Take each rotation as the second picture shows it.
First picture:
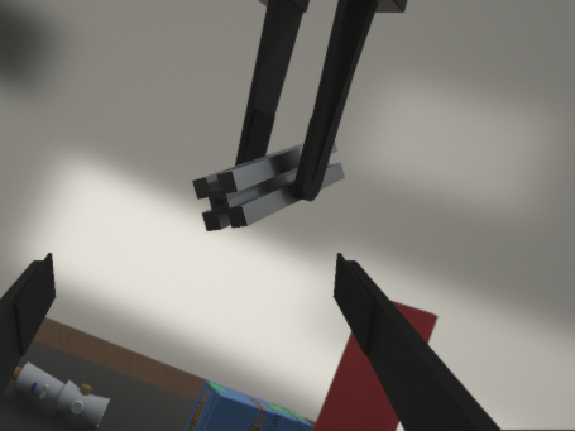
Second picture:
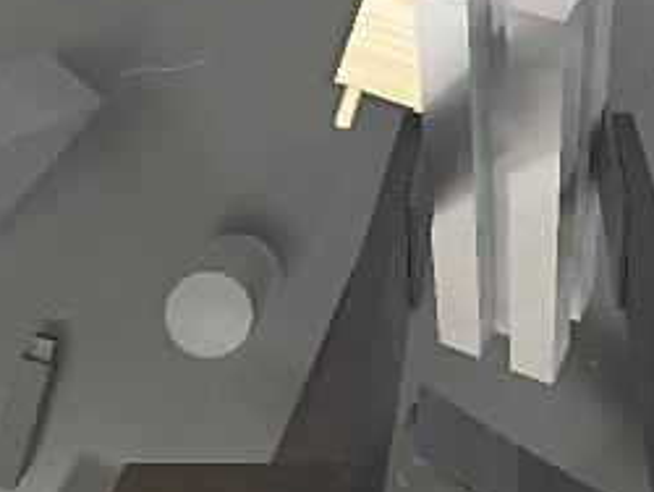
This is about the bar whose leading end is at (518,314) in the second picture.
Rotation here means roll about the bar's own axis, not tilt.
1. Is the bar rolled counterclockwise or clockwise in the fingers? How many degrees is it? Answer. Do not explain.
clockwise, 22°

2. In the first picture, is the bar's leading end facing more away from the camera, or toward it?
toward

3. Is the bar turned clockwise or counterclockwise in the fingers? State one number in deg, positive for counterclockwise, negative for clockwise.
-22
